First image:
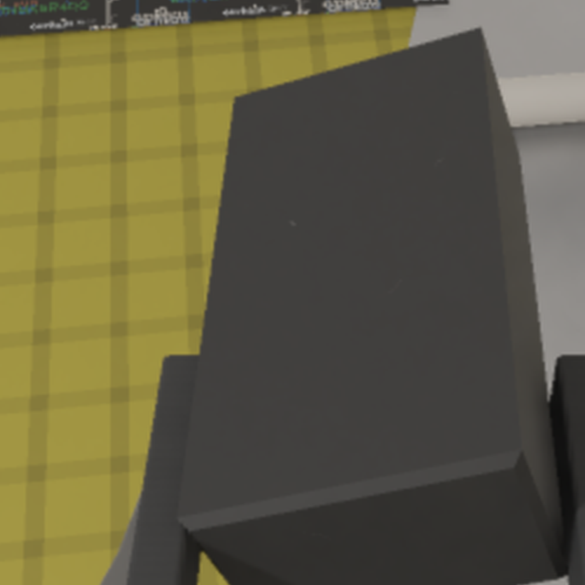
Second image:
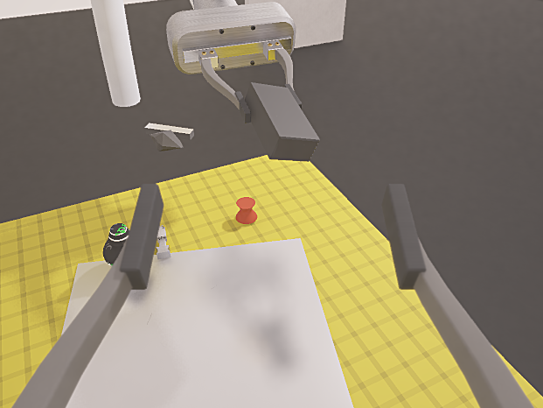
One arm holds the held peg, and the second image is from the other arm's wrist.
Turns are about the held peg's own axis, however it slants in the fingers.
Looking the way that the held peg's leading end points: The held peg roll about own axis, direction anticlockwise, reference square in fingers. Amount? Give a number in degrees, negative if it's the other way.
18

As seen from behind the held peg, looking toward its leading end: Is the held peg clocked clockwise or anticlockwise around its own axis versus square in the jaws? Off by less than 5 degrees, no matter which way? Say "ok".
anticlockwise

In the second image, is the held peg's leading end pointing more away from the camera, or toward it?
toward

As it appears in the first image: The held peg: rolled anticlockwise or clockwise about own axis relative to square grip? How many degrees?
18 degrees anticlockwise
